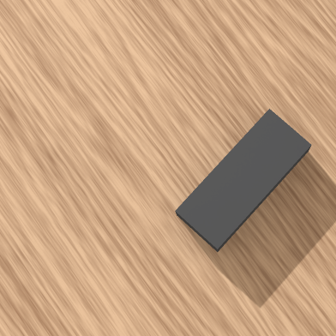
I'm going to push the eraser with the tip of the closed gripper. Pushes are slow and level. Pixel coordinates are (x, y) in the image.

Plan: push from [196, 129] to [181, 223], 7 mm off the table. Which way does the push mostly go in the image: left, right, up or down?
down

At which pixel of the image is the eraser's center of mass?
[243, 180]

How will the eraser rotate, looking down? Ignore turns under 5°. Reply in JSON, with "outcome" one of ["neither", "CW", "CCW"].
{"outcome": "CCW"}
